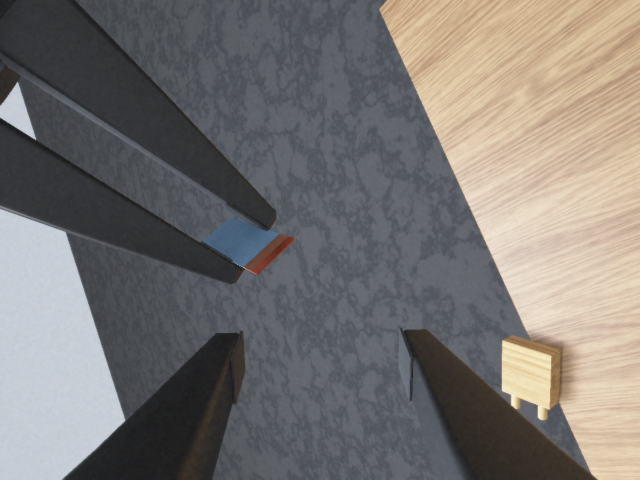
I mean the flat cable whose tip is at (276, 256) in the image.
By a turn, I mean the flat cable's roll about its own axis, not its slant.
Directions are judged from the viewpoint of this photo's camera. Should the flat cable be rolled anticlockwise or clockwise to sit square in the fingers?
Anticlockwise
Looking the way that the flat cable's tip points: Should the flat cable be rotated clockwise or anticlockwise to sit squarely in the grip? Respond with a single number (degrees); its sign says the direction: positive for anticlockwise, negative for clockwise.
-16
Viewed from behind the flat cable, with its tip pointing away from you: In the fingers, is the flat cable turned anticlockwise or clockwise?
Anticlockwise
